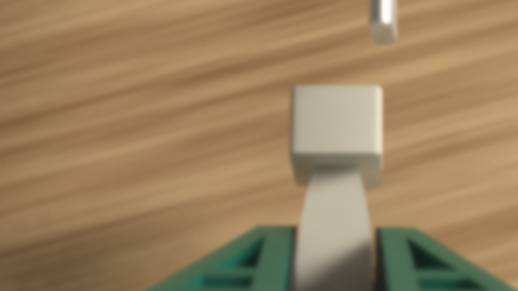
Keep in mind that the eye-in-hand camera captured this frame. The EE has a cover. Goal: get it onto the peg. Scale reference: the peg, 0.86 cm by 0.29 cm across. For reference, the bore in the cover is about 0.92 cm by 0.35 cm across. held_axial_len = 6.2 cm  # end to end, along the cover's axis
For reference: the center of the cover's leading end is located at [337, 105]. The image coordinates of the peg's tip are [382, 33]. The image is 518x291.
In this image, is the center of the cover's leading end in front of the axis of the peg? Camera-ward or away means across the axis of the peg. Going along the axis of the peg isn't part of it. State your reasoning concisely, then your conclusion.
Leading end at [337, 105], peg at [382, 33]
Gap along the axis ≈ 4.4 mm
Pushed straight on, it lands at [338, 75]
Its miss has a component of 42.3 px away from the viewer
Scale that way ≈ 2.6 px/mm
Offset = 42.3 / 2.6 = 16.3 mm
So: No

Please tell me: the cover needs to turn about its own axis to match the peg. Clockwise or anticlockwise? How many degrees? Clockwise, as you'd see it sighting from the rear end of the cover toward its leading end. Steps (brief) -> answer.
Across its leading end, its midline runs from [294, 105] to [381, 105]
Matched to the peg, that would run from [294, 107] to [381, 104]
So it's rolled about 6° clockwise
So: Anticlockwise, 6 degrees

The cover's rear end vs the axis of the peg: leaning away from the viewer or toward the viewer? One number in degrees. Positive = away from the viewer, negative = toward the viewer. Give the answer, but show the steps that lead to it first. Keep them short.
Leading end at [337, 105]
20 mm back along its center line: [336, 250]
If it were straight, that would be at [336, 250]
The difference has a component of 0.0 px toward the viewer
At about 1.58 px/mm, that's 0.0 / 1.58 = 0.0 mm
Its rear end leans asin(0.0 / 20) = 0° that way
So: 0

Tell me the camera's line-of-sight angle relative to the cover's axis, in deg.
72 degrees

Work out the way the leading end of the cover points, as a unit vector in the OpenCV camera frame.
[0.01, -0.96, 0.27]
